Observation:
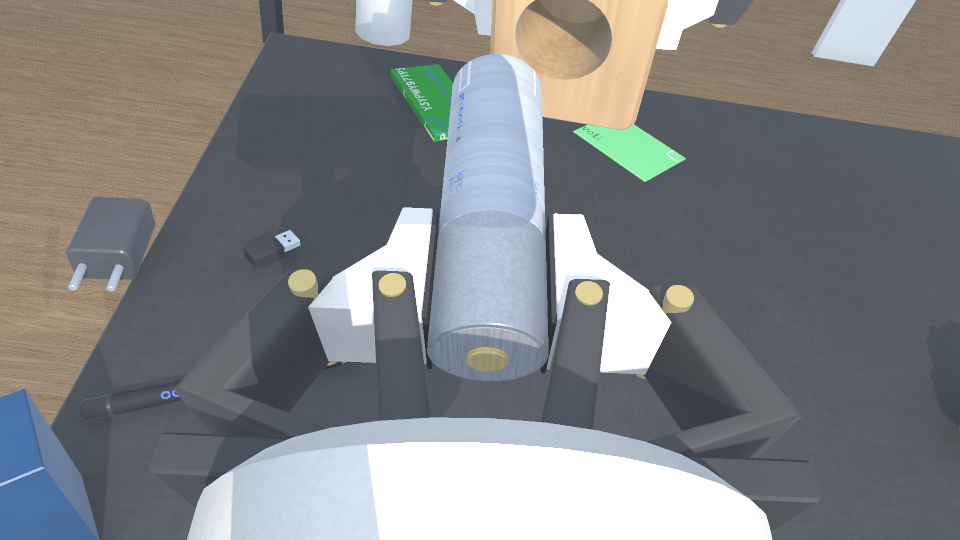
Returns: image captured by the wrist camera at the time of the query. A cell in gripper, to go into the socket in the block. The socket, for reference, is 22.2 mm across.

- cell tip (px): x=496, y=91
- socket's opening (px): x=562, y=38
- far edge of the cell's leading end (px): x=488, y=124
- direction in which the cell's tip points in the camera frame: [0.04, -0.81, 0.58]
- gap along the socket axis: 9.3 mm
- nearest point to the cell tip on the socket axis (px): x=556, y=63
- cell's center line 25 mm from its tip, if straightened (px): x=472, y=164
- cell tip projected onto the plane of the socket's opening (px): x=505, y=67
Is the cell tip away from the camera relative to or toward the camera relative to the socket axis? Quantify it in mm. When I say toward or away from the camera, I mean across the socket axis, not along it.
away, 12.1 mm
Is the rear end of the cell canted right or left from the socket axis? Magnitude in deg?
right, 11 degrees
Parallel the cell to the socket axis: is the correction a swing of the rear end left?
yes
